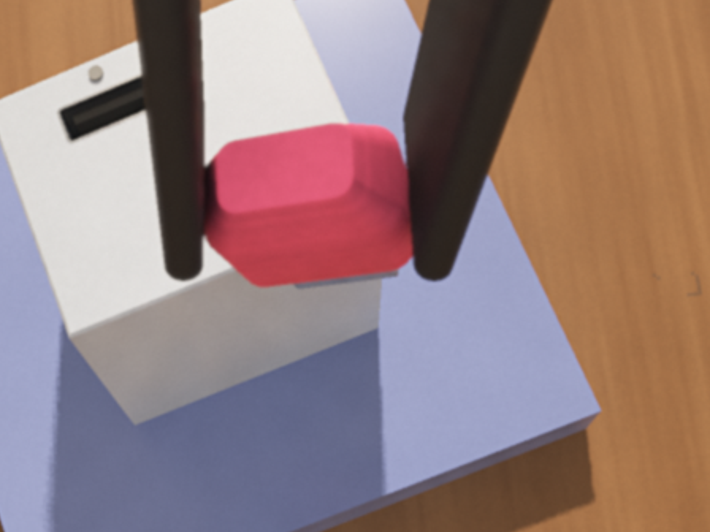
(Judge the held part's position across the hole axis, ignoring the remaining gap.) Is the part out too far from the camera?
No
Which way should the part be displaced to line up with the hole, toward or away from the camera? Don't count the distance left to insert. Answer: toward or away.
away
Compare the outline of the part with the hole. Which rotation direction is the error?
Clockwise
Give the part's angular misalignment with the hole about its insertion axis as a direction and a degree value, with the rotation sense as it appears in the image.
clockwise 19.8 deg
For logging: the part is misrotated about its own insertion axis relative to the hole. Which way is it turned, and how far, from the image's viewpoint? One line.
clockwise 19.8 degrees
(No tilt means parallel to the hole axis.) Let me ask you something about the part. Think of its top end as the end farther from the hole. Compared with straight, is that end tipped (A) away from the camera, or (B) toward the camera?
B
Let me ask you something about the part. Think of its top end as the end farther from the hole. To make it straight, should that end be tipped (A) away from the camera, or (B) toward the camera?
A
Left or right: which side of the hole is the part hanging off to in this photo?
right
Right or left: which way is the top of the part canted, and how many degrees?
Left, 12.1 degrees
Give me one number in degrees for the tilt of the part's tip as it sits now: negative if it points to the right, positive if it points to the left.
-12.1°
